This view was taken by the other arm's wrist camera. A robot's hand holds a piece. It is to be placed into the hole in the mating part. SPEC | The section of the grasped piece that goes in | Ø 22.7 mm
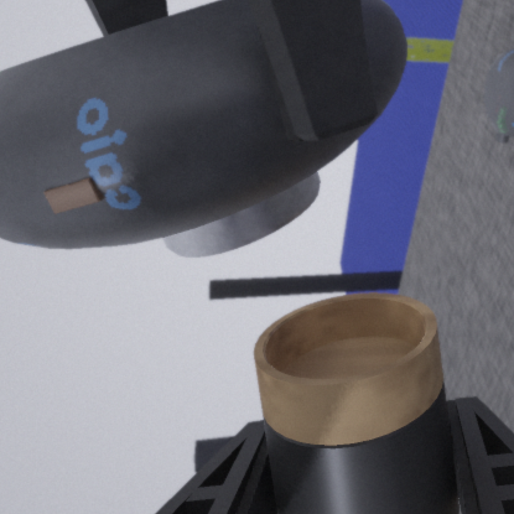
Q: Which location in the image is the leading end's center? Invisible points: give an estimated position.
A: (247, 213)
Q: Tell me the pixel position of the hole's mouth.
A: (346, 331)
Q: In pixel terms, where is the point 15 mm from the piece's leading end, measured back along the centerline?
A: (207, 116)
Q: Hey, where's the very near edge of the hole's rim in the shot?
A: (358, 373)
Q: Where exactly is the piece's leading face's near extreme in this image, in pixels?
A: (247, 244)
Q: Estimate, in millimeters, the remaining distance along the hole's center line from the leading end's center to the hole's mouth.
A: 22.8 mm
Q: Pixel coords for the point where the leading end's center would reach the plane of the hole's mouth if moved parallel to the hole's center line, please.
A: (269, 366)
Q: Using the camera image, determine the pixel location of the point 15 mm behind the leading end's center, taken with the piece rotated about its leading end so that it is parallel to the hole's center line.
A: (231, 109)
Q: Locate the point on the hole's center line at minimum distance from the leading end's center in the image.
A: (327, 191)
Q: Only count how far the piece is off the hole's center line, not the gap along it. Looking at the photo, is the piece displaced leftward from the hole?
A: Yes
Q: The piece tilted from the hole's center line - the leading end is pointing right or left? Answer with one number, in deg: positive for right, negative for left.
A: 12
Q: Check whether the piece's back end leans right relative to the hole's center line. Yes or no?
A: No
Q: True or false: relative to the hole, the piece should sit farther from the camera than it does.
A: True
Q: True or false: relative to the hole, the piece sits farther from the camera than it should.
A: False
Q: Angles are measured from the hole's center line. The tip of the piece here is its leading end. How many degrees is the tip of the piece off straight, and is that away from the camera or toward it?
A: 8°, away from the camera
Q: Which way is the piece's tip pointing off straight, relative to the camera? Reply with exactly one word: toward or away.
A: away
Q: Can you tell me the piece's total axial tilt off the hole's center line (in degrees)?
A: 14
